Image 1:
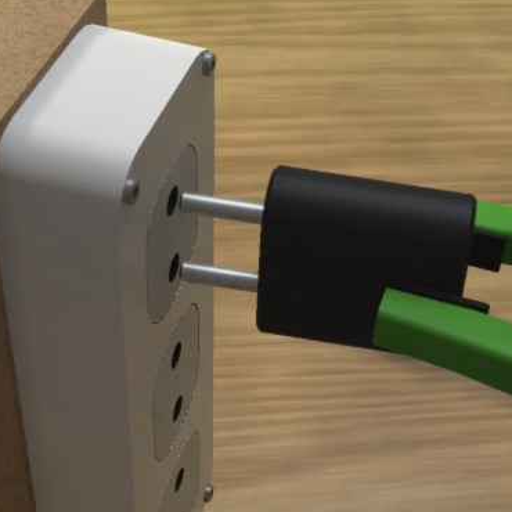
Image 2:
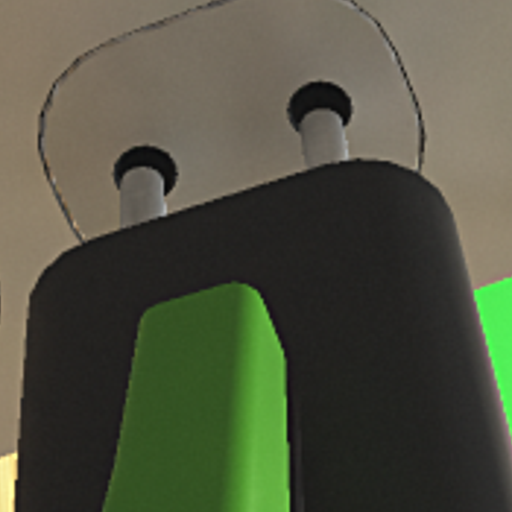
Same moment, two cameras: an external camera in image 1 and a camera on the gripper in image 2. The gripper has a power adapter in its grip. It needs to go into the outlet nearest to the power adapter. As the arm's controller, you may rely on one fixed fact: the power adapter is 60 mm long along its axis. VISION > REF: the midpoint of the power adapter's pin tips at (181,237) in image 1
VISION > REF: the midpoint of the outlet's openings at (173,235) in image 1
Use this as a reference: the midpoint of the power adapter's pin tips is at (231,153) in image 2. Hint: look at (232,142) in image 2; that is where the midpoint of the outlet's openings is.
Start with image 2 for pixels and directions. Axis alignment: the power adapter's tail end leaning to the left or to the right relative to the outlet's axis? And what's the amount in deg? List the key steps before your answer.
Tip at (231,153)
10 mm back along its center line: (236,217)
If it were straight, that would be at (232,207)
The difference has a component of 3.8 px to the right
At about 10.51 px/mm, that's 3.8 / 10.51 = 0.4 mm
Its tail end leans asin(0.4 / 10) = 2° that way, so its tip points to the left
Answer: Right, 2°
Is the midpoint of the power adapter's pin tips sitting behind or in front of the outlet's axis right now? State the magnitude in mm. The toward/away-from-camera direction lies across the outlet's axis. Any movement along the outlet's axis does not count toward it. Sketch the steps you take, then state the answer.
Image 2: tip at (231,153), outlet at (232,142)
Image 1: tip at (181,237), outlet at (173,235)
Let g be the gap along the axis, d the offset away from image 2's camera, and s the offset to the right in image 2
s ≈ -0.2 mm
In image 2 it looks 1.1 mm out along the axis: 0.5 g + 0.87 d = 1.1
In image 1 it looks 1.6 mm out along the axis: 0.96 g + 0.24 d - 0.11 s = 1.6
Solving: g = 1.6 mm, d = 0.4 mm
Answer: Behind, 0.4 mm
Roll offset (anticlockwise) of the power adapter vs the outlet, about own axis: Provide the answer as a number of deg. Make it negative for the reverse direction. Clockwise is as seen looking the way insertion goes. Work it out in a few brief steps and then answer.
Across its tip, its midline runs from (122,188) to (340,118)
Matched to the outlet, that would run from (124,191) to (338,114)
So it's rolled about 3° clockwise
Answer: -3
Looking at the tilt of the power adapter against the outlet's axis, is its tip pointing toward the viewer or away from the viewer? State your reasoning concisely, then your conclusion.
If it were straight, the power adapter would be seen about 30° from end-on
It's seen about 37° from end-on
Its tail end leans 37 - 30 = 7° away from the viewer, so its tip points toward the viewer
Answer: Toward
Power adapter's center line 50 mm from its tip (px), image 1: (417,273)
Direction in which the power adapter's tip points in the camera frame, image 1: [-0.99, -0.15, 0.03]
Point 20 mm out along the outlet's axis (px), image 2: (235,255)
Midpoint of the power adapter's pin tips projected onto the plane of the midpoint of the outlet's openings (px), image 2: (230,145)
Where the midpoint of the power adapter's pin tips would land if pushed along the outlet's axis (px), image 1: (173,235)
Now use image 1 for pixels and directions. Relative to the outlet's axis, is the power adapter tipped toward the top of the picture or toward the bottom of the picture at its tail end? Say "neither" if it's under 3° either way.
Up
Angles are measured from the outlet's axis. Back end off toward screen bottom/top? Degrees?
Toward screen top, 5°
